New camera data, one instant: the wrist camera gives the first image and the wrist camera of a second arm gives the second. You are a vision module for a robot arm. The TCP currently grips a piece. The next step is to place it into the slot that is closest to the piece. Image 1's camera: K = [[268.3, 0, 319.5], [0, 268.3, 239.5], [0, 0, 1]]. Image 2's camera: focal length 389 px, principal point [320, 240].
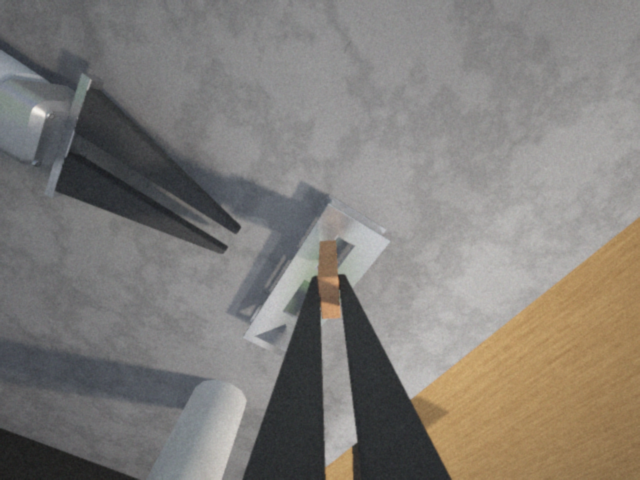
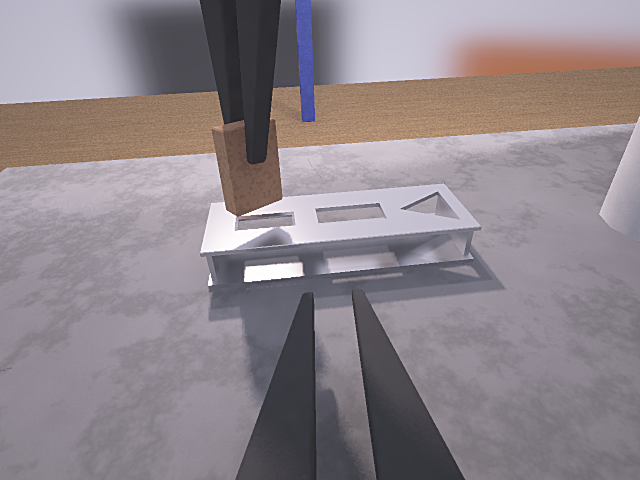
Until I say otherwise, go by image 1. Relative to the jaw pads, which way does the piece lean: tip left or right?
right
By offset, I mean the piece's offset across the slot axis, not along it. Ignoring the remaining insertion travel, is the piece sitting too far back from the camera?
No.
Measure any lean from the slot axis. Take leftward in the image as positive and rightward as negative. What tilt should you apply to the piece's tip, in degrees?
-3.0°
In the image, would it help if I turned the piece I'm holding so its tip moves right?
Yes
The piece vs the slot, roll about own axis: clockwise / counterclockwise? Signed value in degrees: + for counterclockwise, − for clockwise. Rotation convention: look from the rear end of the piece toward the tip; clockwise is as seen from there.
35.6
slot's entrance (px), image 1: [334, 257]
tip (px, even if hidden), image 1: [329, 258]
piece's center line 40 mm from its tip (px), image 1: [329, 293]
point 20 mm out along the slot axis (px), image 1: [333, 270]
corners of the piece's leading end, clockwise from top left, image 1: [320, 241], [334, 240], [337, 274], [323, 275]
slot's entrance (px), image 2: [265, 220]
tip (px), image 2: [255, 205]
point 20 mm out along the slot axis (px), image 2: [261, 190]
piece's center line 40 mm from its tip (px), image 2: [245, 134]
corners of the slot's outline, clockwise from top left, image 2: [238, 217], [291, 212], [292, 224], [236, 229]
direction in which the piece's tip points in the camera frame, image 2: [0.04, 0.85, 0.52]
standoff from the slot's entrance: 14.3 mm
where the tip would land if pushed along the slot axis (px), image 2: [258, 227]
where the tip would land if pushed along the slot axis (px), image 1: [330, 249]
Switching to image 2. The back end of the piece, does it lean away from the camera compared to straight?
Yes
